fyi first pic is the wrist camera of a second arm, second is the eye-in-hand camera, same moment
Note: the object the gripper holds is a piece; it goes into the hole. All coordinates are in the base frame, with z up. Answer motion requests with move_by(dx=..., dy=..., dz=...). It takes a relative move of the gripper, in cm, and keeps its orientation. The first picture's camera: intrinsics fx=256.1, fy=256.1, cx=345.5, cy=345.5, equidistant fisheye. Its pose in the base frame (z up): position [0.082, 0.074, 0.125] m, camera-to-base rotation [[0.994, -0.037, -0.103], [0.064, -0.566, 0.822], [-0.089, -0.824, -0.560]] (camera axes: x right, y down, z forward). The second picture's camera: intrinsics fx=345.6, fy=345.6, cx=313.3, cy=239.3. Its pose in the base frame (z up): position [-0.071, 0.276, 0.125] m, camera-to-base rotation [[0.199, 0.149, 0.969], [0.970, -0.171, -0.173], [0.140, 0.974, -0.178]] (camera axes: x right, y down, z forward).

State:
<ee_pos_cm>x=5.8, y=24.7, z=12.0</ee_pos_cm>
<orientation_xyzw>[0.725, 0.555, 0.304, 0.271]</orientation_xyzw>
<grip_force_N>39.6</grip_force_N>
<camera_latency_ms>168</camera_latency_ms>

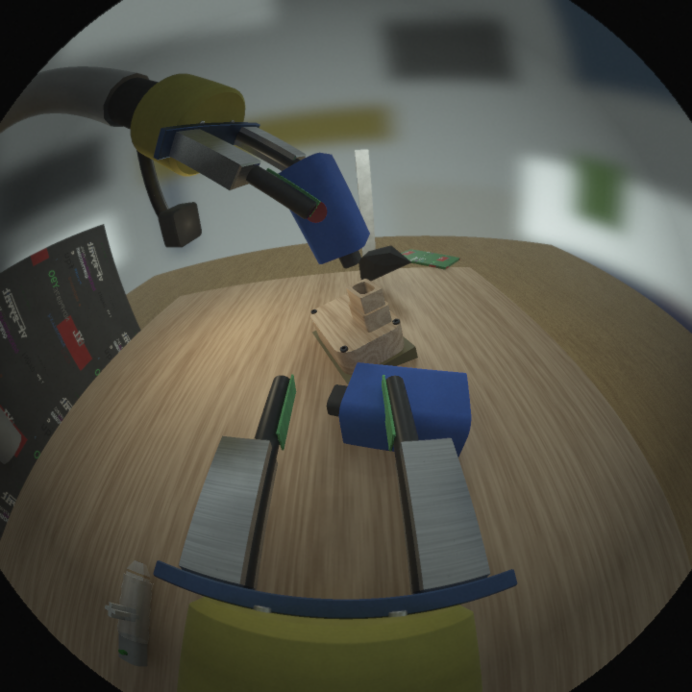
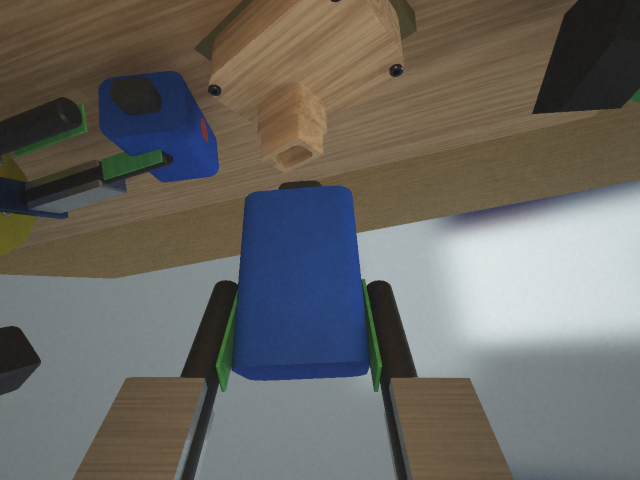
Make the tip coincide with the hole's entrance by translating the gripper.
move_by(dx=0.6, dy=-0.3, dz=-1.8)
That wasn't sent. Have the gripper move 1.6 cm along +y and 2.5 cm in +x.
move_by(dx=2.5, dy=1.6, dz=0.0)
